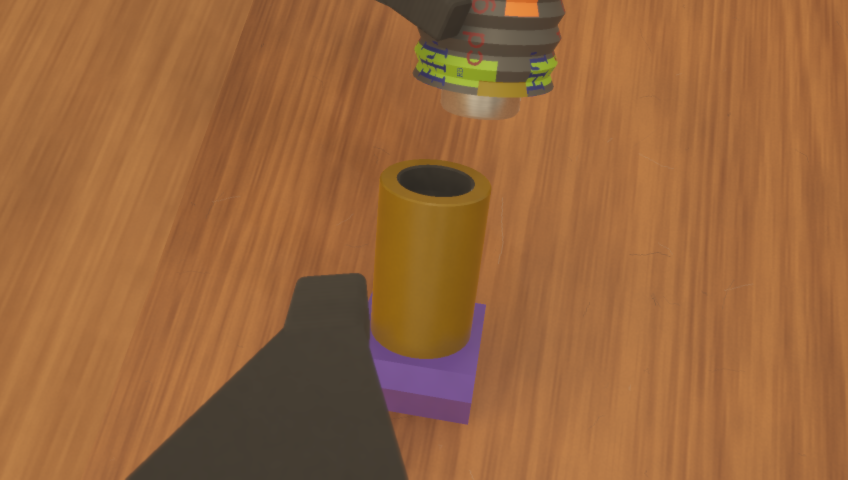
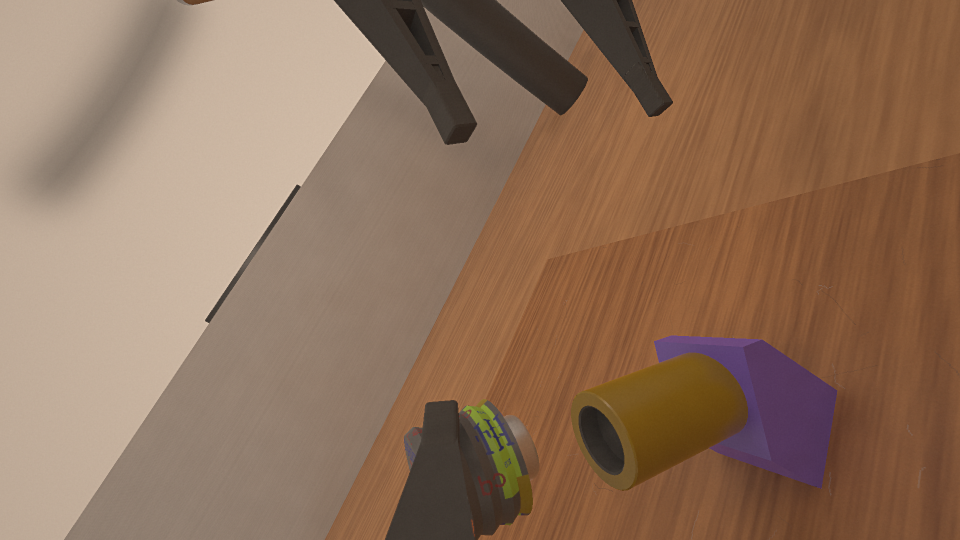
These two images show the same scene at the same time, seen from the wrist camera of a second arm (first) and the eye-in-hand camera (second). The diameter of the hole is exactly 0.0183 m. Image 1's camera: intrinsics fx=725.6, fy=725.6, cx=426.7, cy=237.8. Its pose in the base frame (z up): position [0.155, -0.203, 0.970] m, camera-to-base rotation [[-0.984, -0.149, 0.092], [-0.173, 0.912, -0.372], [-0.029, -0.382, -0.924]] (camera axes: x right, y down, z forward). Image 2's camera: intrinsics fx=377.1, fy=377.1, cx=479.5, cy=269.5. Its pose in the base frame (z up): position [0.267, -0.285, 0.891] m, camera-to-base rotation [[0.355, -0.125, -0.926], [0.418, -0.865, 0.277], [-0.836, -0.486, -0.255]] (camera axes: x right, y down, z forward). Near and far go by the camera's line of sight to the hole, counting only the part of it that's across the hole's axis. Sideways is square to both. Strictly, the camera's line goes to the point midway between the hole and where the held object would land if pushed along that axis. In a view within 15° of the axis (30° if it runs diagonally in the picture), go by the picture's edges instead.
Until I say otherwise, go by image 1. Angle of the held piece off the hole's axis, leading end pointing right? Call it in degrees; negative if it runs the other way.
0.6
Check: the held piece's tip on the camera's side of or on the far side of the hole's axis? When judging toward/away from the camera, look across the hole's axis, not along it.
camera's side
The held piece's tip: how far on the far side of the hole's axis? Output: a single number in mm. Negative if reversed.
-3.7
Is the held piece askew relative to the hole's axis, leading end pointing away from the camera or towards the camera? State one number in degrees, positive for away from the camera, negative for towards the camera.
-2.6
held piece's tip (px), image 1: [479, 108]
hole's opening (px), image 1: [435, 180]
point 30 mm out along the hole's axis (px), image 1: [448, 58]
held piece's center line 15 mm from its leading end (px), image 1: [487, 41]
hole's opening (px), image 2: [599, 439]
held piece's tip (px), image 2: [522, 444]
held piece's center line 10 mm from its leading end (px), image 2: [492, 459]
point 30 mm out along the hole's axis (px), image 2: [508, 479]
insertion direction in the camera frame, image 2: [0.91, -0.18, 0.37]
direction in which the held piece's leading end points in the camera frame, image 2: [0.89, -0.22, 0.39]
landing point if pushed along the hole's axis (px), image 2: [579, 421]
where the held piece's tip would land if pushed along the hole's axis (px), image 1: [469, 190]
